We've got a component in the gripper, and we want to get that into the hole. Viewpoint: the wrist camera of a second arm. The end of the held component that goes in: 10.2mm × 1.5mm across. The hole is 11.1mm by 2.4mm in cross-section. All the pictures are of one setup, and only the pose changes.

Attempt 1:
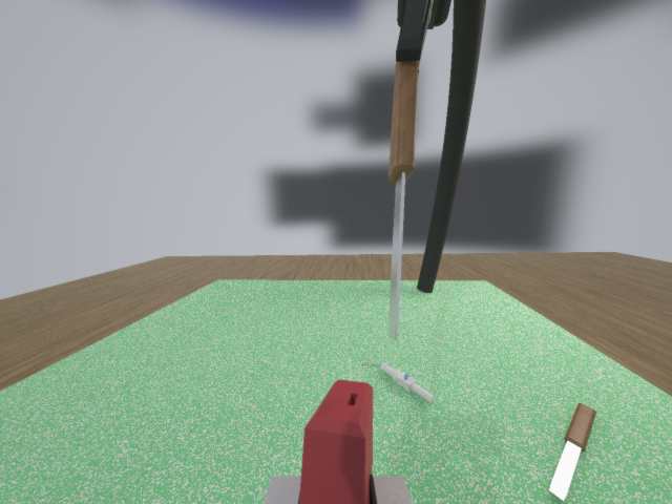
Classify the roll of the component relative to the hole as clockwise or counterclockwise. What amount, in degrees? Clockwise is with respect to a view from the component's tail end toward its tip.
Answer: counterclockwise, 13 deg
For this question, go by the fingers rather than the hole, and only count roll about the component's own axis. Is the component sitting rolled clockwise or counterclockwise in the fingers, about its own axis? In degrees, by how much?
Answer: counterclockwise, 13 deg
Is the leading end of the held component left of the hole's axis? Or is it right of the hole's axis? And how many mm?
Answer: right, 14.8 mm
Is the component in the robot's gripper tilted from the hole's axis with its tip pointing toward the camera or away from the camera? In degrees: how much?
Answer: 0 deg
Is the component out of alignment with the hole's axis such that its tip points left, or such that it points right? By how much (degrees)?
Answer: left, 3 deg
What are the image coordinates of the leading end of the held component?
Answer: x=392, y=338
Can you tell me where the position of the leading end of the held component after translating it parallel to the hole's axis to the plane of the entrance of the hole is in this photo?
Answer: x=392, y=396
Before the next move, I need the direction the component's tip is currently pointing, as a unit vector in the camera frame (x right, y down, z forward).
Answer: [-0.10, 0.97, -0.21]

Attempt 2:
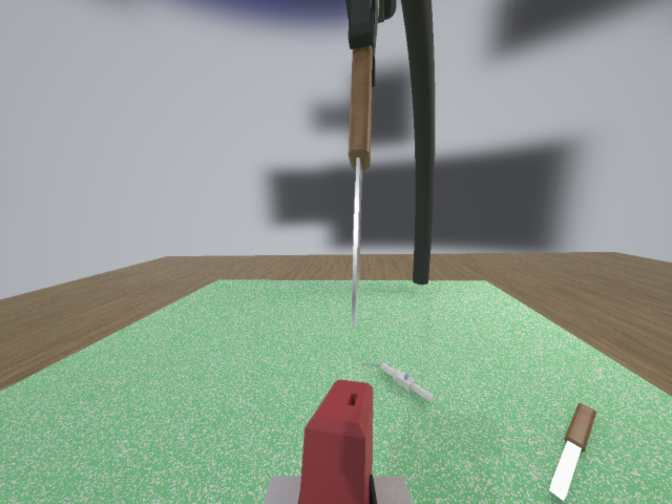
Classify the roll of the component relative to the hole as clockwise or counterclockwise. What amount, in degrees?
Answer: 0 deg
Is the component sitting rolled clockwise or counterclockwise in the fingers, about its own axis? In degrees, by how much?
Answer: 0 deg
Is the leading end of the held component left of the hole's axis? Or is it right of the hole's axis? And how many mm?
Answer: 0.0 mm
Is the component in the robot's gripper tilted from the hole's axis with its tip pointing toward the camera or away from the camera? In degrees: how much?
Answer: 0 deg
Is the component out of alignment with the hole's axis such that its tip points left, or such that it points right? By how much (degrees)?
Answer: 0 deg
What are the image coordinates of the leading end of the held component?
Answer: x=354, y=326
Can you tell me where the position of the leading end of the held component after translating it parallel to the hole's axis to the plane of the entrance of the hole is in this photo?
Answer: x=352, y=398
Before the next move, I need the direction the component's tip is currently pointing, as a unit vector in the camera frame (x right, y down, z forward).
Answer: [-0.05, 0.97, -0.22]

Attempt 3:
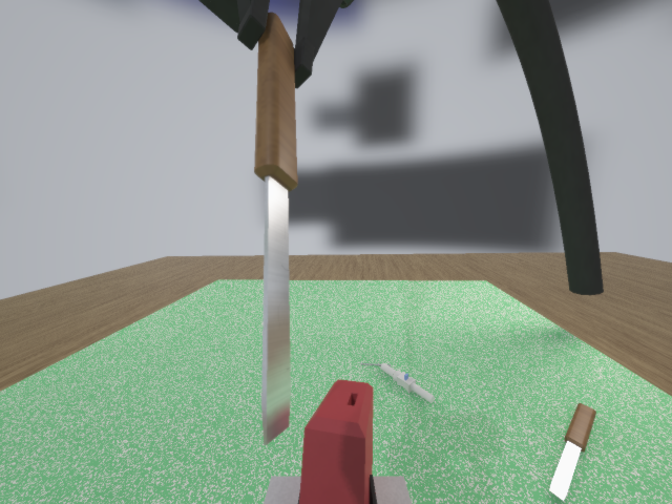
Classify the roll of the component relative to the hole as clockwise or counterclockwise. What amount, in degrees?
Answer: clockwise, 11 deg
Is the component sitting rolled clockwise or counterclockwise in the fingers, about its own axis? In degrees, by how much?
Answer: counterclockwise, 21 deg
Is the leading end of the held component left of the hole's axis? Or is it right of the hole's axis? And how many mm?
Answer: left, 21.7 mm
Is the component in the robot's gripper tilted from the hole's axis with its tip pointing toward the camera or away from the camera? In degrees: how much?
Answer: toward, 3 deg
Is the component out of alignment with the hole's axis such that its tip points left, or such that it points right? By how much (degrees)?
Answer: right, 7 deg
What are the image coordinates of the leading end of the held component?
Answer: x=277, y=435
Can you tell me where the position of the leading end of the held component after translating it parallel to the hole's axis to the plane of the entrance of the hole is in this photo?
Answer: x=276, y=440
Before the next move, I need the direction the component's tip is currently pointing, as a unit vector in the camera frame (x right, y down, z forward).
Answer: [0.07, 0.96, -0.27]

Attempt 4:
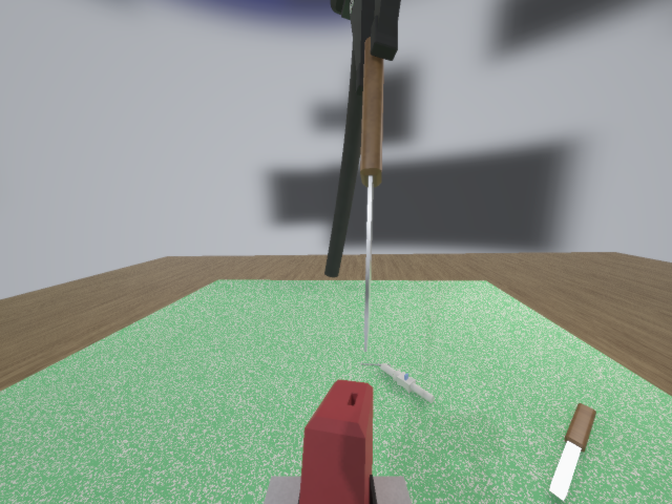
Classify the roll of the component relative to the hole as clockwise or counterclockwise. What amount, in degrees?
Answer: 0 deg
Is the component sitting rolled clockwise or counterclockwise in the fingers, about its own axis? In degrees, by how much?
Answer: clockwise, 25 deg
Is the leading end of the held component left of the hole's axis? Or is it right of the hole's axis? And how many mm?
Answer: right, 4.8 mm
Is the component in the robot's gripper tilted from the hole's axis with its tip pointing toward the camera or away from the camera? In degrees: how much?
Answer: away, 2 deg
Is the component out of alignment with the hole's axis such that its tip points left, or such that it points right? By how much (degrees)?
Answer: left, 1 deg
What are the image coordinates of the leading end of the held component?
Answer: x=366, y=349
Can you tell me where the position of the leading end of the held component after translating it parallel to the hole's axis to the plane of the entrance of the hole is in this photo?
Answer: x=365, y=396
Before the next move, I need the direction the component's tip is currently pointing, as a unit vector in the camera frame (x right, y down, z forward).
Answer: [-0.05, 0.98, -0.19]

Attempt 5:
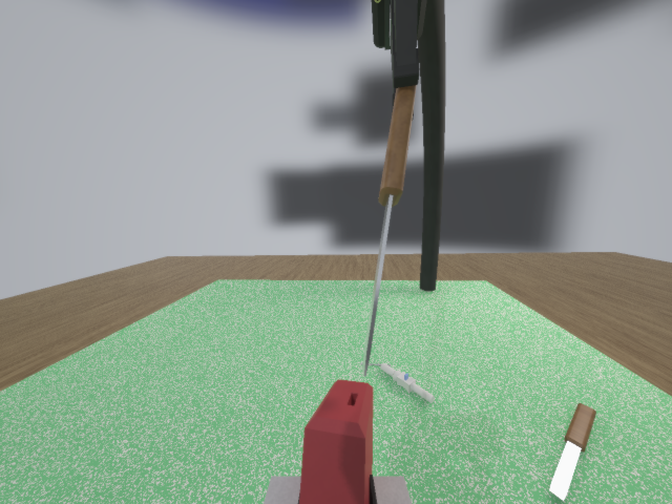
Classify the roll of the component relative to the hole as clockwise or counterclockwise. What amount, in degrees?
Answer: counterclockwise, 9 deg
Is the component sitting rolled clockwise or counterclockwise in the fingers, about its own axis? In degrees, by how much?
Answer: counterclockwise, 9 deg
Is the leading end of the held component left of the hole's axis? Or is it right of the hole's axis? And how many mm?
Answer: right, 3.9 mm
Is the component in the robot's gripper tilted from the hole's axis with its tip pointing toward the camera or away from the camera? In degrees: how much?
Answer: toward, 3 deg
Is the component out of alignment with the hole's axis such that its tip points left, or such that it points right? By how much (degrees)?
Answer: left, 8 deg
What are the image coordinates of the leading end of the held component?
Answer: x=364, y=373
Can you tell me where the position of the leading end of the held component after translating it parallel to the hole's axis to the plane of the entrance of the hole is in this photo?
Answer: x=363, y=401
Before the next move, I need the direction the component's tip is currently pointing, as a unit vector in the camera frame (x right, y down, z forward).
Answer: [-0.19, 0.95, -0.26]

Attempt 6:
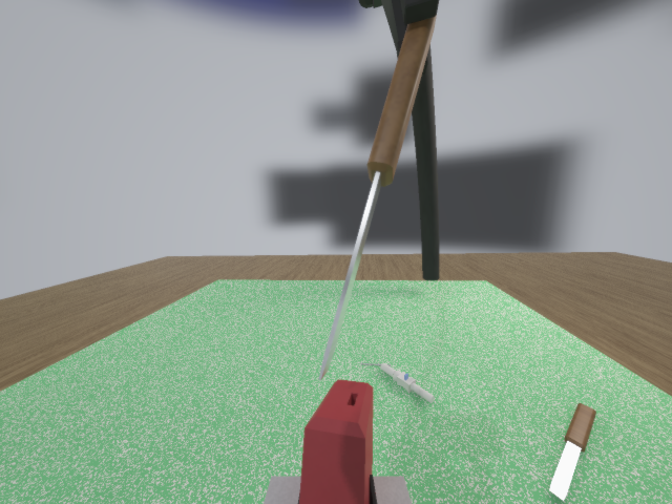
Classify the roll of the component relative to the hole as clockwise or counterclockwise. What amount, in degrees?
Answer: 0 deg
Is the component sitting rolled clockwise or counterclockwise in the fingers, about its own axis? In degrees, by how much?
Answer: 0 deg
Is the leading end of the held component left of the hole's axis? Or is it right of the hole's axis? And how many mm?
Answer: left, 10.5 mm
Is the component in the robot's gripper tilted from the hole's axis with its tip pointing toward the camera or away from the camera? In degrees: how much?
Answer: away, 6 deg
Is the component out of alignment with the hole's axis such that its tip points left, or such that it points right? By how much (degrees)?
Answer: left, 14 deg
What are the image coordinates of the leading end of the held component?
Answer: x=323, y=374
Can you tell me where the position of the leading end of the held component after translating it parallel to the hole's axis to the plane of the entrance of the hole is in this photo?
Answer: x=321, y=409
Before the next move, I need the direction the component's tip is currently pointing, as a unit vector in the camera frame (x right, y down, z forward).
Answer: [-0.28, 0.95, -0.11]

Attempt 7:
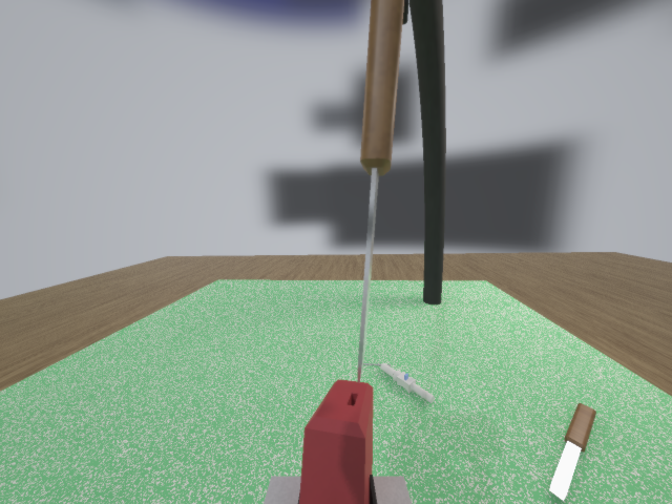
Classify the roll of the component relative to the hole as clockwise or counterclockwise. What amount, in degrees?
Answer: clockwise, 1 deg
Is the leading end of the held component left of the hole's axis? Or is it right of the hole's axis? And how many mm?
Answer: right, 2.6 mm
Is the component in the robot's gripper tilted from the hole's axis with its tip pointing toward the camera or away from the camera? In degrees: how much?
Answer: away, 19 deg
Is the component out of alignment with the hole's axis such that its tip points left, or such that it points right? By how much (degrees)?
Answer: left, 2 deg
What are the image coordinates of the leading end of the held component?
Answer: x=360, y=374
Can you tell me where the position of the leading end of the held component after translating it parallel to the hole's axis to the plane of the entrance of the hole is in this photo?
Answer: x=359, y=402
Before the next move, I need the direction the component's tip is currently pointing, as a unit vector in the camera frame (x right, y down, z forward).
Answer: [-0.06, 0.99, 0.11]

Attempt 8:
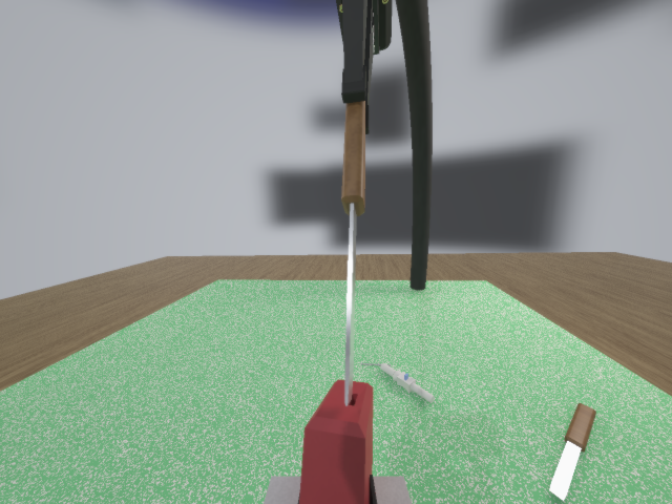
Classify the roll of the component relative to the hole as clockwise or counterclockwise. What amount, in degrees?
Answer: 0 deg
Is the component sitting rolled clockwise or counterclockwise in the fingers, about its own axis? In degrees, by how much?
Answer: 0 deg
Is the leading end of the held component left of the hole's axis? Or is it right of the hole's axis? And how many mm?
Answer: left, 1.3 mm
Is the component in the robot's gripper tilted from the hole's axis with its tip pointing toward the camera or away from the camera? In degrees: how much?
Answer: toward, 9 deg
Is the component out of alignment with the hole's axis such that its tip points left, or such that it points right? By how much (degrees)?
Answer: right, 1 deg
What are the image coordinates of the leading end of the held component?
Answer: x=348, y=402
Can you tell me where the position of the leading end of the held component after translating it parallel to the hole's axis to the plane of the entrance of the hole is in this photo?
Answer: x=348, y=413
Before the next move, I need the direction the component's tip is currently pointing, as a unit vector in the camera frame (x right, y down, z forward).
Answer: [-0.05, 0.93, -0.36]
